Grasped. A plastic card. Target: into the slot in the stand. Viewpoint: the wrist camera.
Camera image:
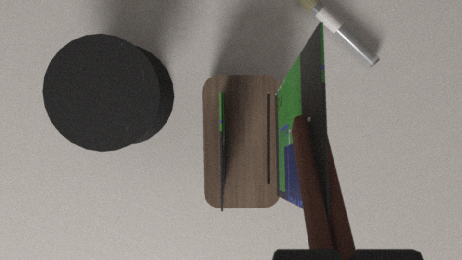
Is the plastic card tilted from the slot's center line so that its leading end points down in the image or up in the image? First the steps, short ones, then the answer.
Leading end at (276, 143)
50 mm back along its center line: (296, 133)
If it were straight, that would be at (295, 161)
The difference has a component of 27.5 px up in the image
At about 2.63 px/mm, that's 27.5 / 2.63 = 10.5 mm
Its tail end leans asin(10.5 / 50) = 12° that way, so its leading end points down in the image
Final answer: Down
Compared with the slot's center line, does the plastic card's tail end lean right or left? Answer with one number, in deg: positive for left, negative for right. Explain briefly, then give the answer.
Leading end at (276, 143)
50 mm back along its center line: (296, 133)
If it were straight, that would be at (295, 161)
The difference has a component of 1.1 px right
At about 2.65 px/mm, that's 1.1 / 2.65 = 0.4 mm
Its tail end leans asin(0.4 / 50) = 0° that way
Final answer: 0
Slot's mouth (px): (268, 138)
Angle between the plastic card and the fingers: 57°
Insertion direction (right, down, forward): [0.00, -0.09, 1.00]
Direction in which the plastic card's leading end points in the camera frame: [-0.01, 0.12, 0.99]
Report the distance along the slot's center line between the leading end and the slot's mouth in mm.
Hard to tell from nearly end-on: about 18 to 38 mm. A look from the side would help.
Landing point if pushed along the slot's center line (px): (270, 138)
